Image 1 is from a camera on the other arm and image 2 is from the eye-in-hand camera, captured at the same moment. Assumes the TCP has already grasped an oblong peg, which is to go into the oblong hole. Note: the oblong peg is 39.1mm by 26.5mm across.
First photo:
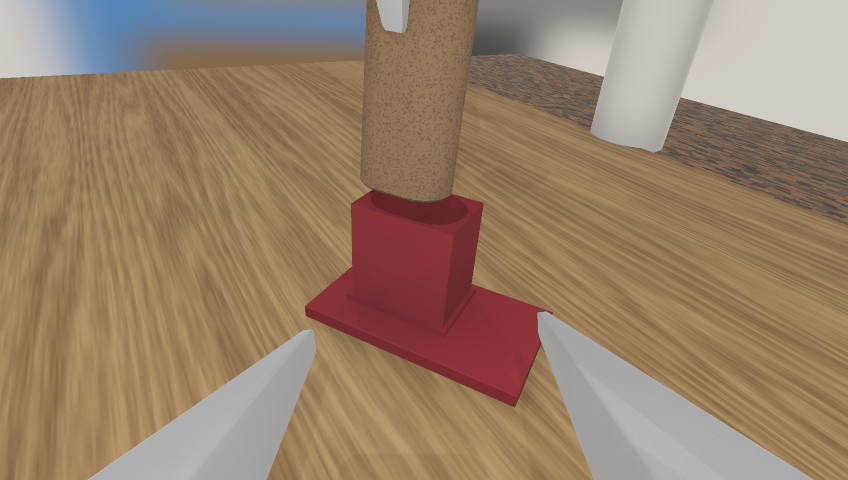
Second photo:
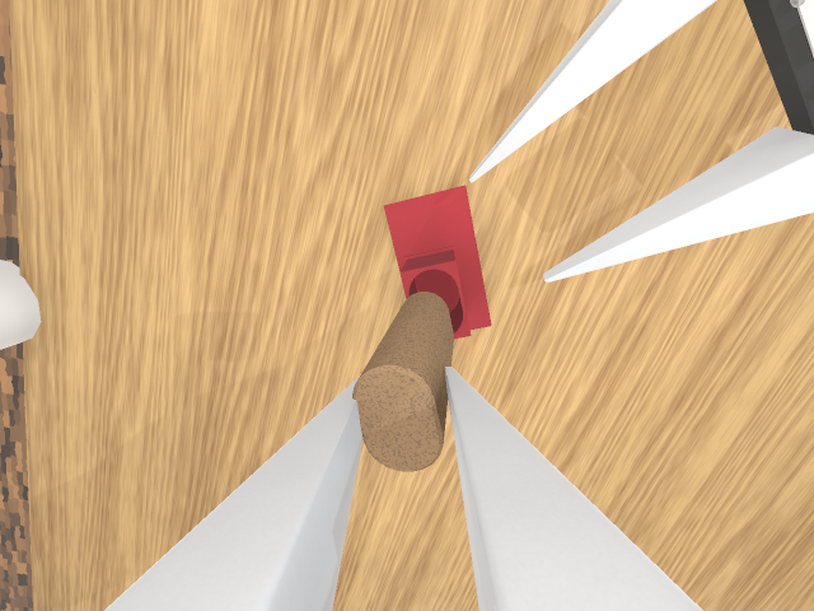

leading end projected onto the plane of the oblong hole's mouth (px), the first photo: [405, 190]
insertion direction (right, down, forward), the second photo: [0.09, -0.28, 0.96]
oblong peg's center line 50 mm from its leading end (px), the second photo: [414, 366]
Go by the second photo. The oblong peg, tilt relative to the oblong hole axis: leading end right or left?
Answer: right
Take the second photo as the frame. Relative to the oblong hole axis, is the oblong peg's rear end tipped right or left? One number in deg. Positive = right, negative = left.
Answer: -4
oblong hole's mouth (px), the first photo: [418, 203]
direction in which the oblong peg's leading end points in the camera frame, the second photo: [0.16, -0.29, 0.94]
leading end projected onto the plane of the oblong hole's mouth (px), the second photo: [427, 324]
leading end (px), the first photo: [405, 186]
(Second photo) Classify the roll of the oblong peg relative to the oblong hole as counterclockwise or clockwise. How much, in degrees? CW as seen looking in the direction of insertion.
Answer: 0°
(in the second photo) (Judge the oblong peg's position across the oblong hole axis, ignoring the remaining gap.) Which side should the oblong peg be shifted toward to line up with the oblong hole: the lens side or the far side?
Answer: the lens side
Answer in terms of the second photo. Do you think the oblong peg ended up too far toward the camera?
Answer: No
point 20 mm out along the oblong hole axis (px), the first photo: [422, 154]
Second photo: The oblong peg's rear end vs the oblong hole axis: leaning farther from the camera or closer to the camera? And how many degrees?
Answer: farther, 1°
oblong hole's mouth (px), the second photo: [436, 304]
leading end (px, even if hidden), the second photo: [427, 325]
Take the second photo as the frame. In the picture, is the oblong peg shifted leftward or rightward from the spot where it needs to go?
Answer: It's shifted leftward.
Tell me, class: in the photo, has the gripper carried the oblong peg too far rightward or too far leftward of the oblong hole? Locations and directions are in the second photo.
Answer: It has carried it too far leftward.
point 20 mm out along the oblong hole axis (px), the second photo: [435, 316]
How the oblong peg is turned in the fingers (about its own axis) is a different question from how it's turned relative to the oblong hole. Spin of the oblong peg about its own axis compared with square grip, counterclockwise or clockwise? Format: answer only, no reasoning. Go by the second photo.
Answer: counterclockwise
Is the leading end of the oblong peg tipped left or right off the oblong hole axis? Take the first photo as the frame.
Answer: left
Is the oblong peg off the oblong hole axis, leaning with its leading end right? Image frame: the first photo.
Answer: no
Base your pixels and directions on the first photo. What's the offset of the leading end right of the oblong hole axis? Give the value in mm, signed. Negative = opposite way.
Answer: -5.7
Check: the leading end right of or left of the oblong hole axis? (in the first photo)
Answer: left
